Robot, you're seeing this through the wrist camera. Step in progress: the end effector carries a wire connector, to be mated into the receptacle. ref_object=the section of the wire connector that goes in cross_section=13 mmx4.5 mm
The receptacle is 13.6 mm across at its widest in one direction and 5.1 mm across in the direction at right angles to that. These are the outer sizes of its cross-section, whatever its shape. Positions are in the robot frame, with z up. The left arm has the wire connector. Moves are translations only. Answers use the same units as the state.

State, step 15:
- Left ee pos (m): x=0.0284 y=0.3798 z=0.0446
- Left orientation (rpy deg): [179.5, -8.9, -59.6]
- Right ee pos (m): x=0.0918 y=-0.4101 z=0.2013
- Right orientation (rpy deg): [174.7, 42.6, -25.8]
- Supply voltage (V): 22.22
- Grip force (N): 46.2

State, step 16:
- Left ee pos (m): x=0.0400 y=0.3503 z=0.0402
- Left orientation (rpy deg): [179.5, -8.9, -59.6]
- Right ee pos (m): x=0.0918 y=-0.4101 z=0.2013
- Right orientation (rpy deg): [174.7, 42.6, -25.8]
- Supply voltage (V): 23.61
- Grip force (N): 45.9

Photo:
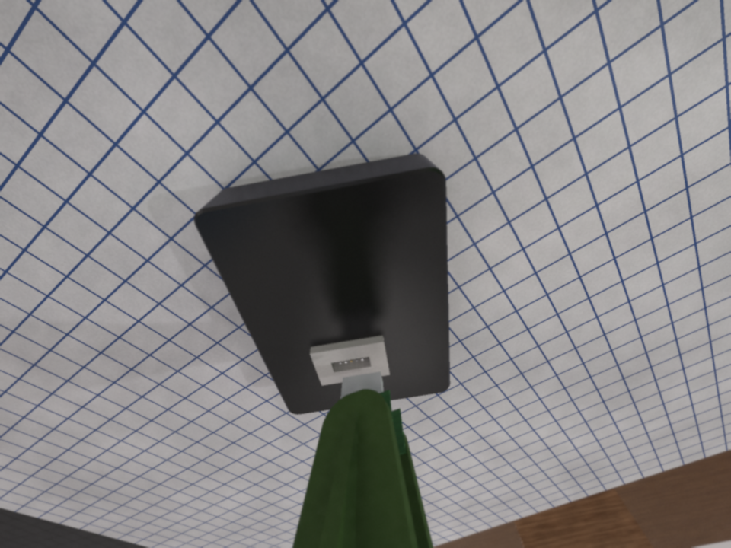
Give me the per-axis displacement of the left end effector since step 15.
x=0.0116 y=-0.0295 z=-0.0044
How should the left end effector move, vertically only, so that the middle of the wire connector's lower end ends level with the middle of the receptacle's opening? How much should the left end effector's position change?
x=0.0000 y=0.0000 z=-0.0054
